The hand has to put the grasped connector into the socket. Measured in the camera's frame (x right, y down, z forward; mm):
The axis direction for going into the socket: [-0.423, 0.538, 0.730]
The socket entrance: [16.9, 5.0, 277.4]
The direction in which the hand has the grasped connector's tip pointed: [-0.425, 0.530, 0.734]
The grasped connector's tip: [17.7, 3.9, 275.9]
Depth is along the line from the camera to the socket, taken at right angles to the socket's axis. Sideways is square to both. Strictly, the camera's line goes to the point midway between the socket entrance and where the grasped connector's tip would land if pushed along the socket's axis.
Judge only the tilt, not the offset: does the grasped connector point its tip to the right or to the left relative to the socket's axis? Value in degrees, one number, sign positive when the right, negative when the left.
-0.4

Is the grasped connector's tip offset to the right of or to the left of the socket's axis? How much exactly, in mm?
0.0 mm

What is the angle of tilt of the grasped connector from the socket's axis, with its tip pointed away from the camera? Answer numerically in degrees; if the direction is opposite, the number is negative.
0.3
